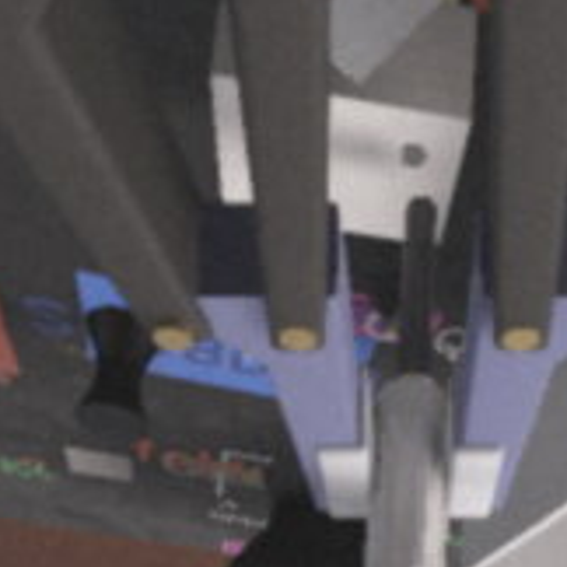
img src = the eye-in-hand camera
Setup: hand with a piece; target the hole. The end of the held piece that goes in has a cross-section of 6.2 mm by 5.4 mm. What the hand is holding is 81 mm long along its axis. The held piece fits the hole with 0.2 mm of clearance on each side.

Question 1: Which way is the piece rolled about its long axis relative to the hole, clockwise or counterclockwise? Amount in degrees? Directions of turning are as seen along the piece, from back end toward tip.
Can't tell exactly from this view: somewhere between 5 degrees clockwise and 27 degrees counterclockwise. I'd look again from closer, or from another side.
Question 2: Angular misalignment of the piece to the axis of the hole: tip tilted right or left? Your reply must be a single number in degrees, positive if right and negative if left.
-1
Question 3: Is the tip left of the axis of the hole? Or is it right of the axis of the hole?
Right
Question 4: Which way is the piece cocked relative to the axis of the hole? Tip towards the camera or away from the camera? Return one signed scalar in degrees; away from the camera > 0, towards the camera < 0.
-1
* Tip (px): (421, 204)
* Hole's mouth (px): (412, 155)
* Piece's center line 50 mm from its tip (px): (410, 444)
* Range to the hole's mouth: 19.3 cm
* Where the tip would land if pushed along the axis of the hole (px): (424, 162)
